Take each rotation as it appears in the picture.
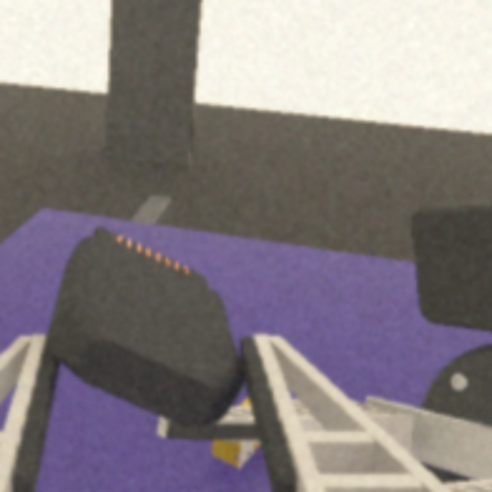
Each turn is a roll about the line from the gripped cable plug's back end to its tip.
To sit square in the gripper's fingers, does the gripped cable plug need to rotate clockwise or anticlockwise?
Anticlockwise

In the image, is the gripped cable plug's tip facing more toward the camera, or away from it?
Away

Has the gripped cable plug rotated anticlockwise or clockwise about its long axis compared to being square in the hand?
Clockwise
